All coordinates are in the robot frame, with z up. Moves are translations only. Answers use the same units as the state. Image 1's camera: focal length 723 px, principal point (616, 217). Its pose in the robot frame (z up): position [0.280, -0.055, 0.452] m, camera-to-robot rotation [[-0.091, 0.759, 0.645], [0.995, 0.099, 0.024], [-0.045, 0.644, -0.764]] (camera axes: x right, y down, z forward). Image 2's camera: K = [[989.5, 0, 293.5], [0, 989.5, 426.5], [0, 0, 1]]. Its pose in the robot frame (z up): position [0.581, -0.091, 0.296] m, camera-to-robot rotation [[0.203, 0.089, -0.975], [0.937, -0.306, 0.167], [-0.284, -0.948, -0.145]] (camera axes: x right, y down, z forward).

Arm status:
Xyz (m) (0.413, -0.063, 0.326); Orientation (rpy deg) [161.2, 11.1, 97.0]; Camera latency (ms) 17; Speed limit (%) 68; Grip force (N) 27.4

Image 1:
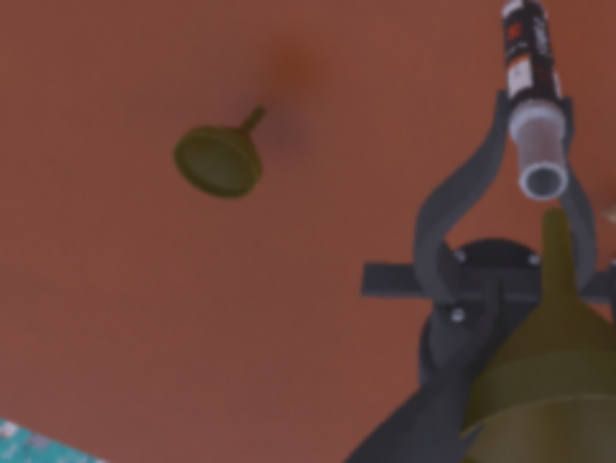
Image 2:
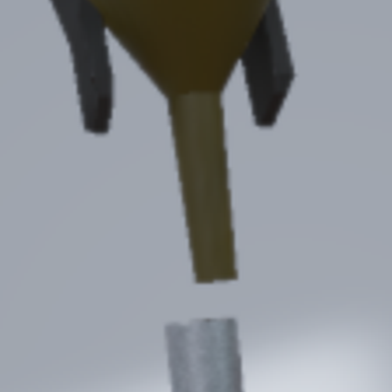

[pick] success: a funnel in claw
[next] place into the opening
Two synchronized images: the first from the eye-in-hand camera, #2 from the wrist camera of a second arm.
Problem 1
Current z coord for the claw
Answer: 0.326
